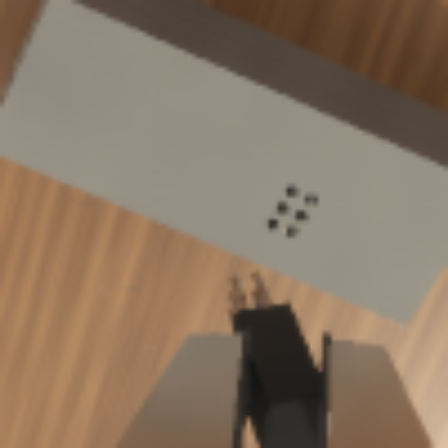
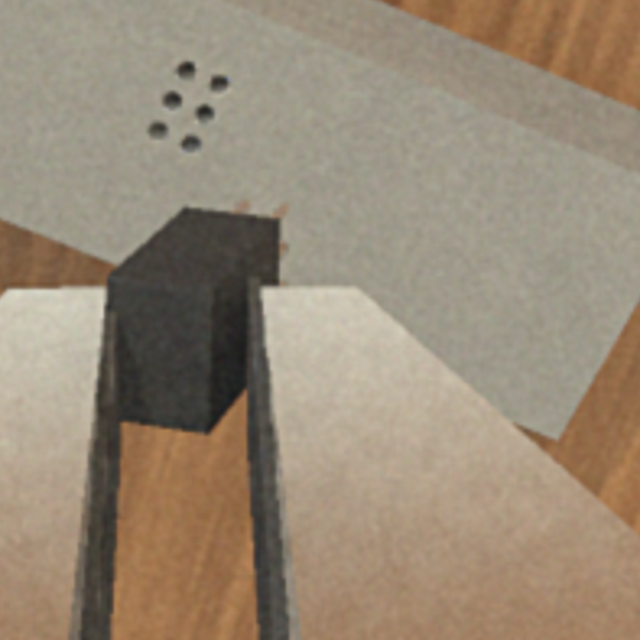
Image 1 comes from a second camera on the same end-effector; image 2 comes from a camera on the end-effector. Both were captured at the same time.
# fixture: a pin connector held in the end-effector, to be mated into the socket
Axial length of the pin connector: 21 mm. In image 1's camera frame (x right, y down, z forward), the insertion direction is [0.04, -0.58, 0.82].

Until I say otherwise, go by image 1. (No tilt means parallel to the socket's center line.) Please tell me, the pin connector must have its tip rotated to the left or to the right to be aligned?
To the right.
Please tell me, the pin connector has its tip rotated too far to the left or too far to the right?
Too far to the left.
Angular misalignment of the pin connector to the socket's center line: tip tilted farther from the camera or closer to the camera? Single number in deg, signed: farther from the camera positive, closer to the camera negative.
-8
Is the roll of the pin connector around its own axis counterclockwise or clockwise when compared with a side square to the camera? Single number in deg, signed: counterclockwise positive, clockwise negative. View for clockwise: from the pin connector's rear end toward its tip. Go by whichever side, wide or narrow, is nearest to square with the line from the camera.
-18
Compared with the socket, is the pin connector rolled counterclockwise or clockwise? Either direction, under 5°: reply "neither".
counterclockwise
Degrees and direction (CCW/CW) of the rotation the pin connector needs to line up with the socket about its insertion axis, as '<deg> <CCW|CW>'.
24 CW
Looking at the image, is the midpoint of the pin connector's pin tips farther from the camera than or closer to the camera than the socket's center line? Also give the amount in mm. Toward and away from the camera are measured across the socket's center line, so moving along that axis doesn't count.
closer, 1.4 mm
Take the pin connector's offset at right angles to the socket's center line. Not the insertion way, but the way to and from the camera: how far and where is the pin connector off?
1.4 mm too close to the camera
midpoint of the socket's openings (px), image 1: x=291, y=212
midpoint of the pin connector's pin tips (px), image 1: x=243, y=293
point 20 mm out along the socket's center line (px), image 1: x=290, y=308
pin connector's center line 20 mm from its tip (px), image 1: x=294, y=424
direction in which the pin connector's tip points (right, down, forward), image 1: [-0.25, -0.67, 0.70]
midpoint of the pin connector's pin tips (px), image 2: x=262, y=246
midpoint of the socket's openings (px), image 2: x=188, y=108
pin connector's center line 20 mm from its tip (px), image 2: x=160, y=353
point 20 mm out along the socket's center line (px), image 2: x=180, y=230
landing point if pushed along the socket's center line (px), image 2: x=261, y=125
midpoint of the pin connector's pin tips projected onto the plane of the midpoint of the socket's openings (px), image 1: x=248, y=200
